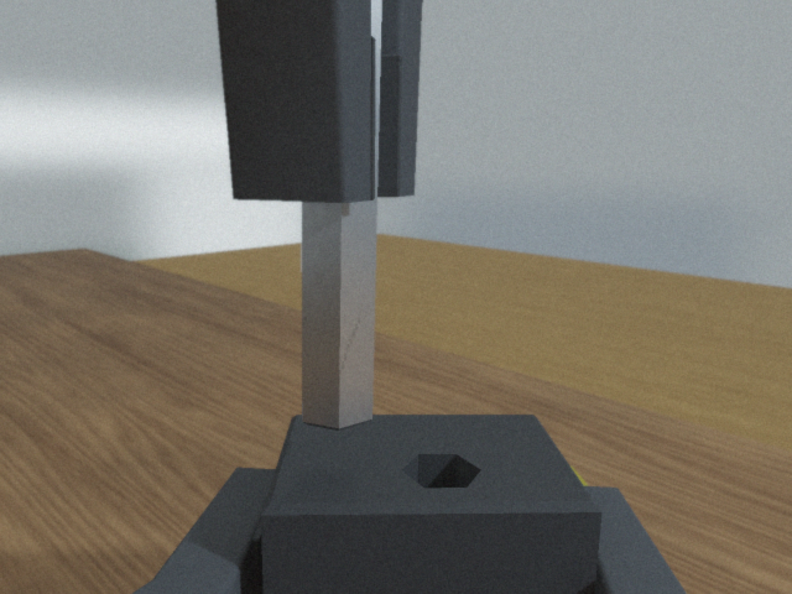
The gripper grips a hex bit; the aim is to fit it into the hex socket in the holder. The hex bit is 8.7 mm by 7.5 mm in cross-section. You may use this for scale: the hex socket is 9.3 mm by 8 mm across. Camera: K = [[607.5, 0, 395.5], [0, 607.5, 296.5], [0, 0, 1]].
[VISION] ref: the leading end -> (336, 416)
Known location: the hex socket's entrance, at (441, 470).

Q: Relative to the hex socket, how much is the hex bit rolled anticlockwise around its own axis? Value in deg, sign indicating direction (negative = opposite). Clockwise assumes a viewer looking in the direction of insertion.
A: -23
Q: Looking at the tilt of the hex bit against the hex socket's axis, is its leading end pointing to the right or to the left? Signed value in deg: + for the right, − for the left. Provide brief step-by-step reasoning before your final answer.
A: Leading end at (336, 416)
20 mm back along its center line: (338, 236)
If it were straight, that would be at (335, 236)
The difference has a component of 2.4 px to the right
At about 9.61 px/mm, that's 2.4 / 9.61 = 0.2 mm
Its rear end leans asin(0.2 / 20) = 1° that way, so its leading end points to the left
Final answer: -1
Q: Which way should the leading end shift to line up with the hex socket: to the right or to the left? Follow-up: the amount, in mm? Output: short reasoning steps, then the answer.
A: Leading end at (336, 416), hex socket at (441, 470)
Gap along the axis ≈ 6.7 mm
Pushed straight in, it lands at (336, 473)
Its miss has a component of 104.7 px to the left
Scale that way ≈ 8.79 px/mm
Offset = 104.7 / 8.79 = 11.9 mm
Final answer: 11.9 mm right
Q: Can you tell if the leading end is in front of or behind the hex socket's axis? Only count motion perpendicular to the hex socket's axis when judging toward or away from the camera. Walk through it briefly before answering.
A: Leading end at (336, 416), hex socket at (441, 470)
Gap along the axis ≈ 6.7 mm
Pushed straight in, it lands at (336, 473)
Its miss has a component of 4.4 px toward the viewer
Scale that way ≈ 4.23 px/mm
Offset = 4.4 / 4.23 = 1.0 mm
Final answer: in front
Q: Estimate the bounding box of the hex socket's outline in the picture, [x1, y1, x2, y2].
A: [403, 454, 479, 487]
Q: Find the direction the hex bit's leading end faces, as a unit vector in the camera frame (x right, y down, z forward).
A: [-0.03, 0.98, 0.20]
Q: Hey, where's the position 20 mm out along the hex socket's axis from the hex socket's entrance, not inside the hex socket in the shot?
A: (447, 299)
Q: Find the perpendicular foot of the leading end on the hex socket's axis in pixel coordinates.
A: (443, 414)
